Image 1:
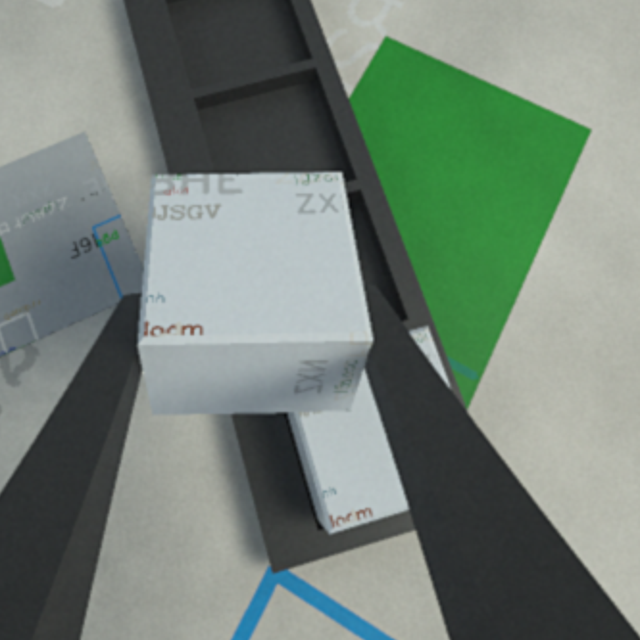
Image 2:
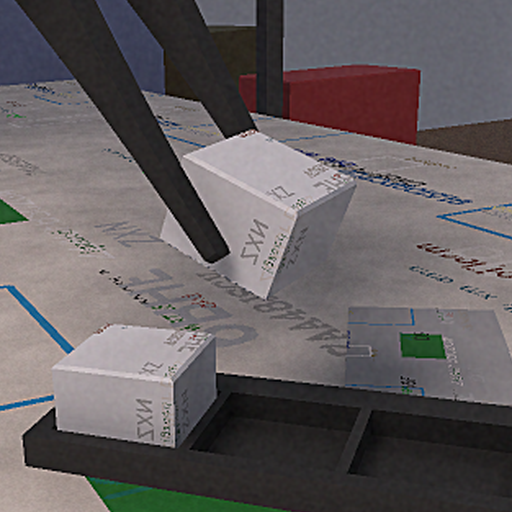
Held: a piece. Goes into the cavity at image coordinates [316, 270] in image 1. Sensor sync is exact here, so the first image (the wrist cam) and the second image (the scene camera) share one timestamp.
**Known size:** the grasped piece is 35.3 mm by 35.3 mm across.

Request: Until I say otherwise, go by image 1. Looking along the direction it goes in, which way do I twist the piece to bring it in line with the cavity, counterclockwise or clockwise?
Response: Twist it 14° counterclockwise.
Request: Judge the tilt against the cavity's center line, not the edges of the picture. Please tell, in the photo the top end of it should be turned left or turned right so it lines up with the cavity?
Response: left
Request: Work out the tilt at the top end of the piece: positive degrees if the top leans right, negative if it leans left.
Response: +2°
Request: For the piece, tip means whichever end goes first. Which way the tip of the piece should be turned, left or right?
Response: It should be turned to the right.
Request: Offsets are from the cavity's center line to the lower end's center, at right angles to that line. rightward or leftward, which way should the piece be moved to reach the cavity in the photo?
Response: rightward
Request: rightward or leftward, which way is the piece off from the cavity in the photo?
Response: leftward
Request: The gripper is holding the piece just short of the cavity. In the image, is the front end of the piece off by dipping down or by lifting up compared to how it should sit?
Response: down
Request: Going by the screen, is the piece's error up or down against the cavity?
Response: The error is down on the screen.
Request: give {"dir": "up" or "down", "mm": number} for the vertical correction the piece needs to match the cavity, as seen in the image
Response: {"dir": "up", "mm": 22.0}
